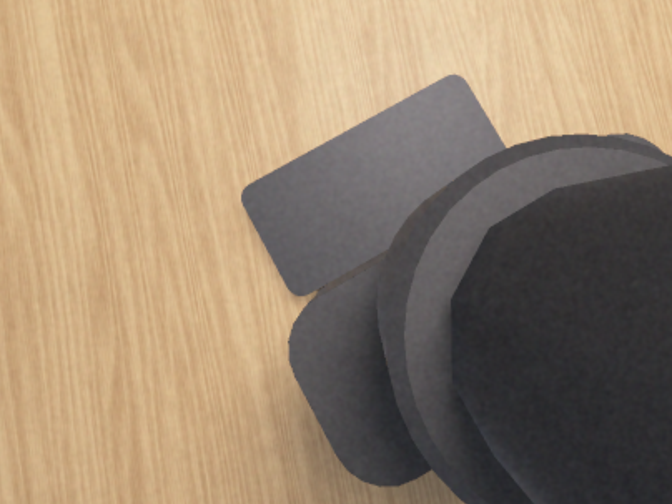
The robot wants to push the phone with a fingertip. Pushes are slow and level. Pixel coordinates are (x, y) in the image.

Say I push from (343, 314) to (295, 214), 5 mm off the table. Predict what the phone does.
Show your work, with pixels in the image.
In the image, it goes mostly up.
The center of mass is at (378, 183).
The push's line passes left of the center of mass.
Pushing up, left of the center of mass, turns it clockwise.
Answer: It slides, and turns clockwise by about 25° (seen from above).
